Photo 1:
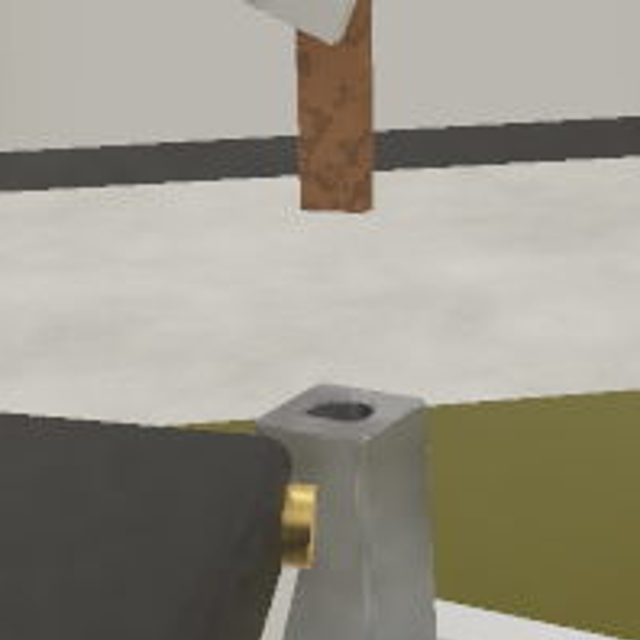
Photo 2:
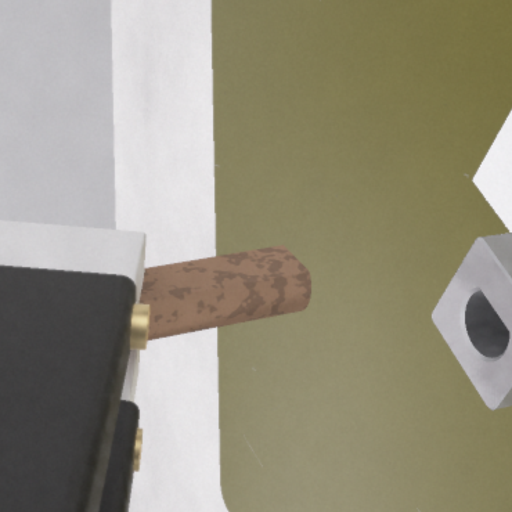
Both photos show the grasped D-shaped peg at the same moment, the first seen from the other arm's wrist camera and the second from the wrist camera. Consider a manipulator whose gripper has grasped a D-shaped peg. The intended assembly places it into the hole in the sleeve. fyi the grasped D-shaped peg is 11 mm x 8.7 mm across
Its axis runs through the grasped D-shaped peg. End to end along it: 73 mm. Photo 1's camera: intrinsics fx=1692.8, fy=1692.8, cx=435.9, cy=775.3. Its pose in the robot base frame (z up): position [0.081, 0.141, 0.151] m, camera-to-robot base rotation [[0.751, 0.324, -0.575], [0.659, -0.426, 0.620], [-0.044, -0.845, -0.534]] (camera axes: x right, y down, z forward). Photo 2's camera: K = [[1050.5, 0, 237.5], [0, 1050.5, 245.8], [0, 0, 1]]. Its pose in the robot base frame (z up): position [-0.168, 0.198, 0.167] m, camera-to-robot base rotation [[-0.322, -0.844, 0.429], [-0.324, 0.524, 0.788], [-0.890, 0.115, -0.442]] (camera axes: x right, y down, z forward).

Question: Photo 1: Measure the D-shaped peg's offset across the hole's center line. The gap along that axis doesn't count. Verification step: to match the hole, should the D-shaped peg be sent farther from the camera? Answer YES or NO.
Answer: YES
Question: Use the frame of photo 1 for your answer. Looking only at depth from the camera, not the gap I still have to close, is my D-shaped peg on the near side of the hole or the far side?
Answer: It's on the near side.
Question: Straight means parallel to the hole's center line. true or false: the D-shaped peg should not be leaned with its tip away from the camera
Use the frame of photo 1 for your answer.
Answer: false
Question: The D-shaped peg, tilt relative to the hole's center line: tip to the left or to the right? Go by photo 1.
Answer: left
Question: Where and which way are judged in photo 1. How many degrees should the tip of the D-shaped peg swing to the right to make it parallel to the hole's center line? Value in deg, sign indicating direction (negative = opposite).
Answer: 3
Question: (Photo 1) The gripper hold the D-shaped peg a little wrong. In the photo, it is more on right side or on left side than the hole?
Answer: Right side
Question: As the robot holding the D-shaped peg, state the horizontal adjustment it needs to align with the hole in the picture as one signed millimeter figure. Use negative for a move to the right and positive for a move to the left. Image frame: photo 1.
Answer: +2 mm
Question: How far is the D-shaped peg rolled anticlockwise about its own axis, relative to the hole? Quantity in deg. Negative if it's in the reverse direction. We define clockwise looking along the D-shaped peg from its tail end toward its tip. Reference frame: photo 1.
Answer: 21
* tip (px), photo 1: (337, 207)
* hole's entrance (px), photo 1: (339, 410)
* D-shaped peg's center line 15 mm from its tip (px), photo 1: (335, 101)
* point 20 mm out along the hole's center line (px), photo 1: (329, 292)
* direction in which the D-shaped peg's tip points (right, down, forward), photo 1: [-0.01, 0.87, 0.49]
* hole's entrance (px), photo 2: (484, 324)
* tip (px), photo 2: (294, 275)
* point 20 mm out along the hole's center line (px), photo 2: (387, 342)
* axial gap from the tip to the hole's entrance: 36 mm
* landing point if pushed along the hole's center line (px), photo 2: (480, 248)
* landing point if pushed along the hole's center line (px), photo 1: (354, 437)
